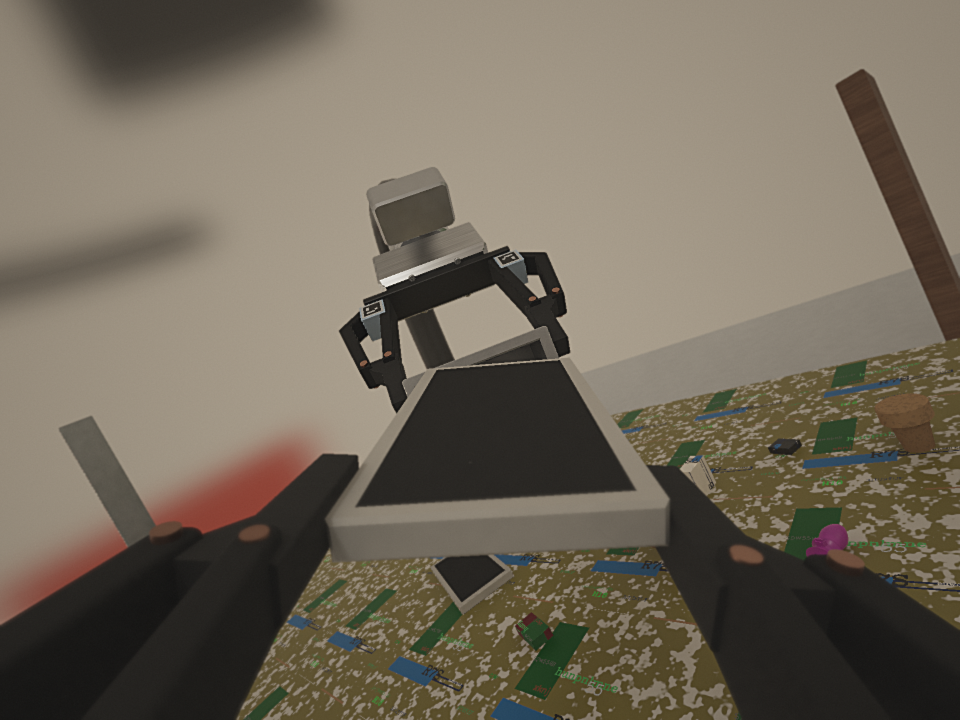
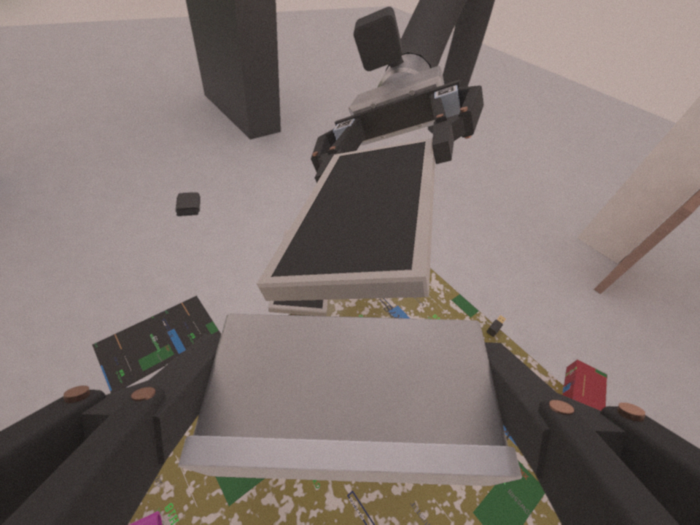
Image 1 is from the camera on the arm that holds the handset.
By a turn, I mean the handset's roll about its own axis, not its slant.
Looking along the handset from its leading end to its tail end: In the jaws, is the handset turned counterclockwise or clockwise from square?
clockwise
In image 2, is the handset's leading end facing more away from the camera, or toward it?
toward
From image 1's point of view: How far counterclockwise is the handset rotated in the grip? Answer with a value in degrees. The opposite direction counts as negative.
6
